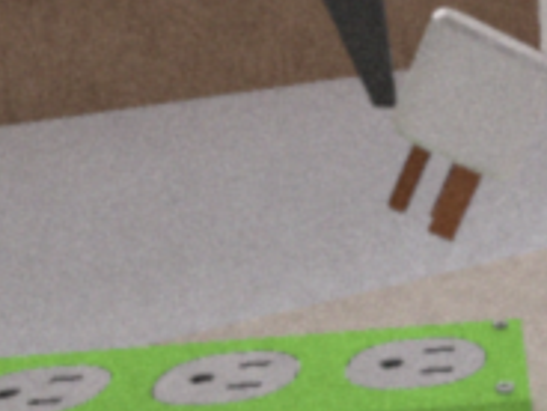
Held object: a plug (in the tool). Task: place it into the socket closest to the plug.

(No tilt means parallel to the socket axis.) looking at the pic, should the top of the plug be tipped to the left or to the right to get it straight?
left
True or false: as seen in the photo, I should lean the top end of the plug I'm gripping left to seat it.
True
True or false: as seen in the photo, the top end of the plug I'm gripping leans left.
False
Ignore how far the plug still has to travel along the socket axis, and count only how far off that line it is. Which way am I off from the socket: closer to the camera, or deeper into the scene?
Deeper into the scene.
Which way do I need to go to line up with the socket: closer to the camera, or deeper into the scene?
Closer to the camera.
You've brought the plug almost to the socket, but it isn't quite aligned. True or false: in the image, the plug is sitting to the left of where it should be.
False
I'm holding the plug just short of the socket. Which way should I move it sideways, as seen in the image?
Left.
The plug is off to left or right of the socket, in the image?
Right
